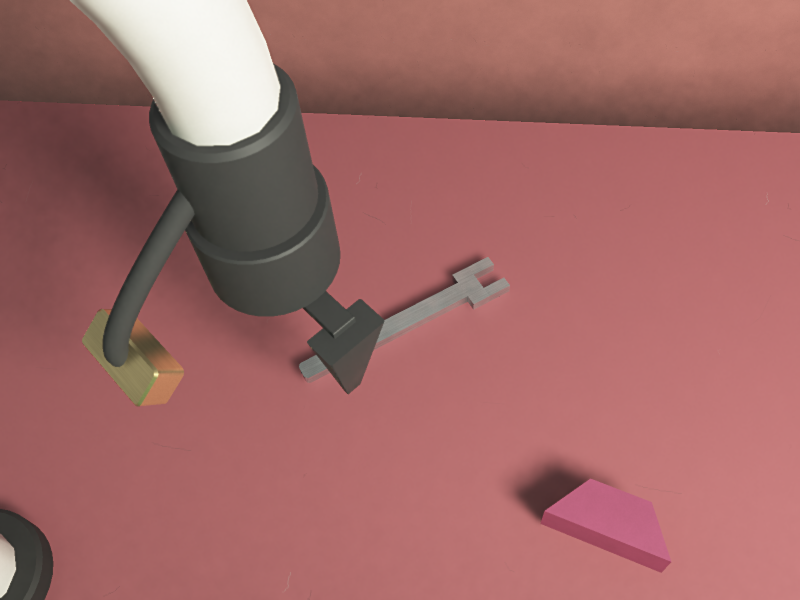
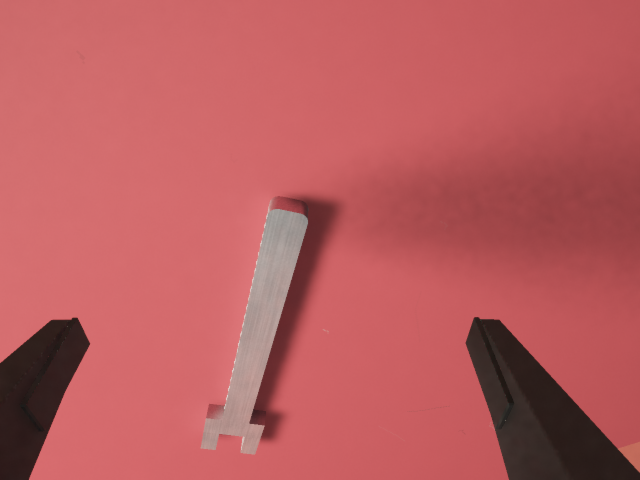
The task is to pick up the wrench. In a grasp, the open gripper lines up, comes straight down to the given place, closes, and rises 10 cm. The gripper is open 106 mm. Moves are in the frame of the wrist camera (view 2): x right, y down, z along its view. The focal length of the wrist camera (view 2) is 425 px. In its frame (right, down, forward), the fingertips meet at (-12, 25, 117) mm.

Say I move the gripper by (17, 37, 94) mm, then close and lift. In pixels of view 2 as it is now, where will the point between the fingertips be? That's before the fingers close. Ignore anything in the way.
(330, 364)

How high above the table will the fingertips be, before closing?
5 mm

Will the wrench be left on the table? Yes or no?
No
